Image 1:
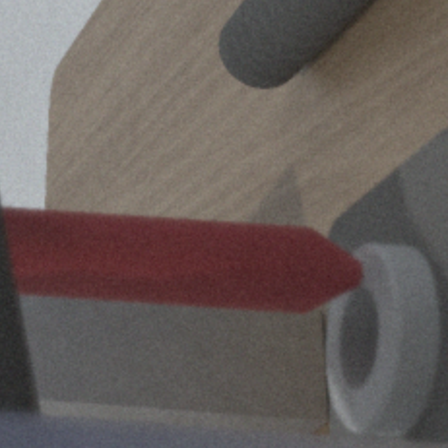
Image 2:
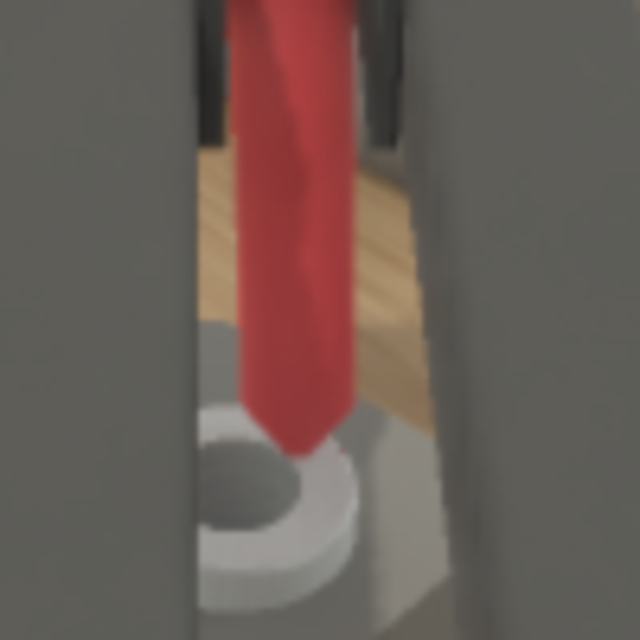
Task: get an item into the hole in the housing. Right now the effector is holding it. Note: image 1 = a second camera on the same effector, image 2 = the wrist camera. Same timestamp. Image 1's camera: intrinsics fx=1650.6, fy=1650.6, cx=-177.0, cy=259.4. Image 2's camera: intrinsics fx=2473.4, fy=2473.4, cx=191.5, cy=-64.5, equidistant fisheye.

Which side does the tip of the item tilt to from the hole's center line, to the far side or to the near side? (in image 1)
near side
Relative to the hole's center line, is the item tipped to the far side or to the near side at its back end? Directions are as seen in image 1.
far side
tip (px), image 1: [358, 273]
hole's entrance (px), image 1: [358, 337]
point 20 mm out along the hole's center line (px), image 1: [142, 320]
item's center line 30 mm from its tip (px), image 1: [32, 252]
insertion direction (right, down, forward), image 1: [1.00, 0.08, 0.05]
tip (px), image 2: [299, 448]
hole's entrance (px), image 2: [233, 484]
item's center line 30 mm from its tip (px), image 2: [293, 92]
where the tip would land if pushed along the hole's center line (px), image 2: [298, 450]
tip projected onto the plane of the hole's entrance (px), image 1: [361, 274]
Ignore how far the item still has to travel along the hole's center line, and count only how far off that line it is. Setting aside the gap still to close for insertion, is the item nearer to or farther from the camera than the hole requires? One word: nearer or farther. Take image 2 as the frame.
farther
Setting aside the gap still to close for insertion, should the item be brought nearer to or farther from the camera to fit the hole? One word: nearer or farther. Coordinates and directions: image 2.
nearer
